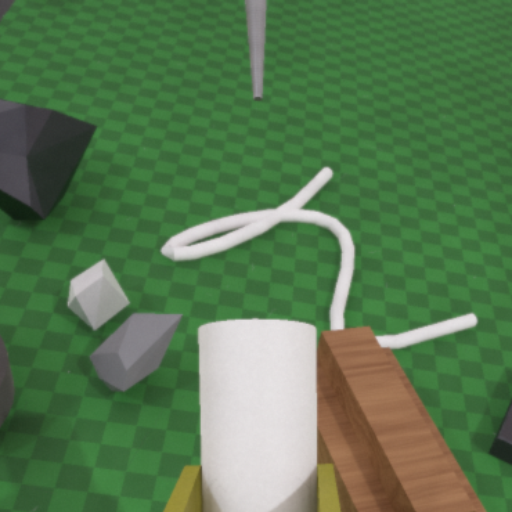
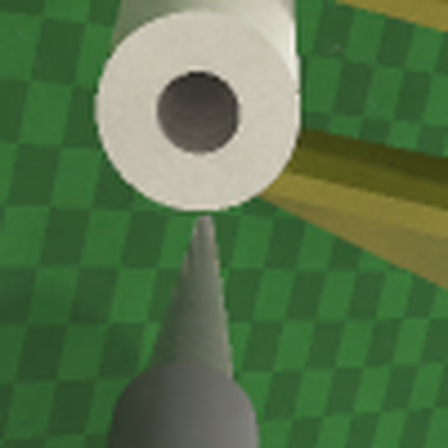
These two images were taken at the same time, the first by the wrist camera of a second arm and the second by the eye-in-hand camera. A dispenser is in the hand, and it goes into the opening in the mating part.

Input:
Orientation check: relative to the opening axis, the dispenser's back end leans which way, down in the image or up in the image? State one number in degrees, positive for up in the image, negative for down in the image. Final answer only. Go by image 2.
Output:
-0.3
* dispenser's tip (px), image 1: (257, 98)
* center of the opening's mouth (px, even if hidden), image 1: (257, 329)
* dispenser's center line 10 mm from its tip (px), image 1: (256, 36)
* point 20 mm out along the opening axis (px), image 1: (255, 211)
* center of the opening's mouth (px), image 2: (198, 113)
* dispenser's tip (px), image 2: (204, 223)
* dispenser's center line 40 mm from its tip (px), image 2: (187, 398)
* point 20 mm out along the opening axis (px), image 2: (192, 168)
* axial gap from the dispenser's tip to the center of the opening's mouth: 38 mm
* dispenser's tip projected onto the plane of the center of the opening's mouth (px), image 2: (213, 110)
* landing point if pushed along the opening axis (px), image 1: (261, 328)
